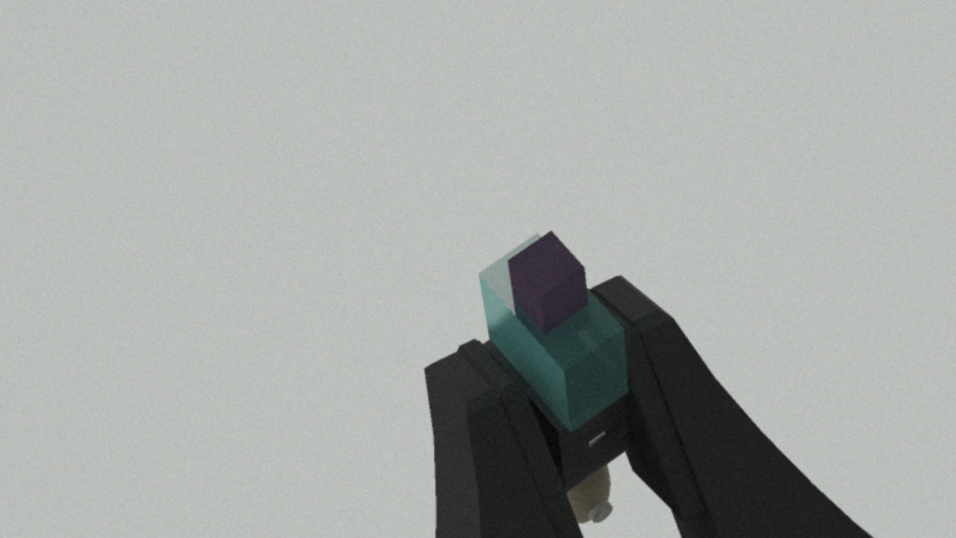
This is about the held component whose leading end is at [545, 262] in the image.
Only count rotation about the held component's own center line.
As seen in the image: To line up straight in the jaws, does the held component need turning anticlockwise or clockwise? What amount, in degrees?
10° clockwise
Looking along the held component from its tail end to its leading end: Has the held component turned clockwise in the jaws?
yes
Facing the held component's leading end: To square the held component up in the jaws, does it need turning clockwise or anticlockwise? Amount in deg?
10° clockwise
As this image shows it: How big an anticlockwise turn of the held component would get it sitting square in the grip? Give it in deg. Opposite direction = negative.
-10
